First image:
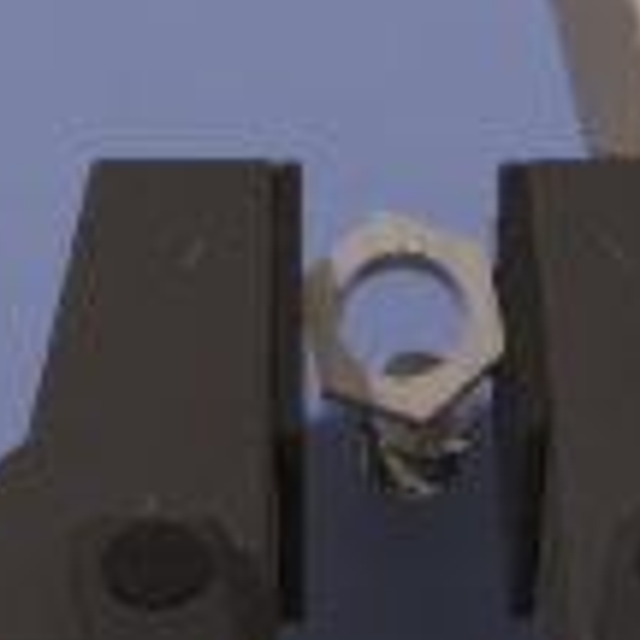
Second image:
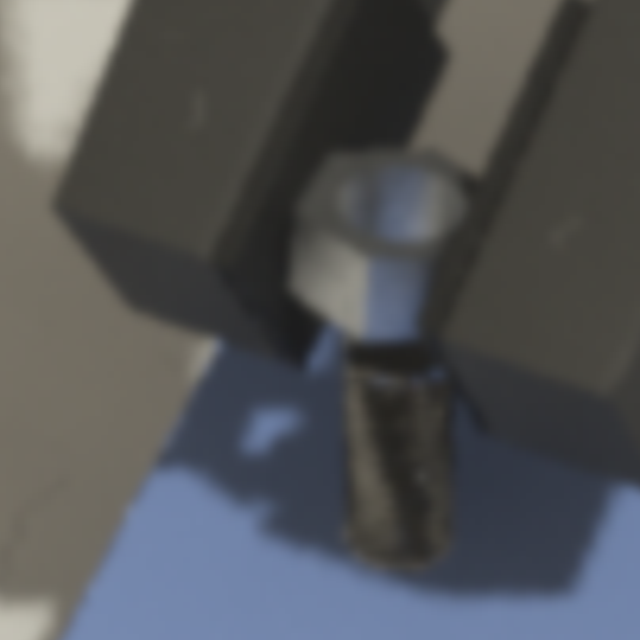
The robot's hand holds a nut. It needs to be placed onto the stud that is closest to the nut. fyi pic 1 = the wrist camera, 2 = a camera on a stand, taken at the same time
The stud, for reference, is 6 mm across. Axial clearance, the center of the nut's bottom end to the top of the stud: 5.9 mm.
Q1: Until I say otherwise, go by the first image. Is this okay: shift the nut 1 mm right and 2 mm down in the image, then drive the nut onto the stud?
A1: Not yet. Tilt the nut's top 5 deg up in the image, pivoting on its bottom. Then make that move, and guide it straight on.

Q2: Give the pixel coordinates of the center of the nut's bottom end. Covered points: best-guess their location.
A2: (401, 331)

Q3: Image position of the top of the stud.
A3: (418, 400)

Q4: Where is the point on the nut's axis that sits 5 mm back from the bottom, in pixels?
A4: (401, 314)

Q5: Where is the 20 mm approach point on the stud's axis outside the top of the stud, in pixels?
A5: (434, 302)

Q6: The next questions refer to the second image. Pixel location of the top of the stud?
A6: (398, 345)

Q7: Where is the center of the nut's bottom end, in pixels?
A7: (395, 286)

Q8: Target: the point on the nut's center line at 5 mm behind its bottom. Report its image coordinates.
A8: (401, 204)

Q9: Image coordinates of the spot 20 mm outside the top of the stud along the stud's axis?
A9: (398, 30)

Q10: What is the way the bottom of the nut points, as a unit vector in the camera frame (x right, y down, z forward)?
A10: [-0.06, 0.86, 0.51]

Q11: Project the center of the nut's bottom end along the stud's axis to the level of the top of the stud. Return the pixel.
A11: (395, 377)

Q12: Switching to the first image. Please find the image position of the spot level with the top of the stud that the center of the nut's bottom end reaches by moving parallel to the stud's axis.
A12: (398, 358)
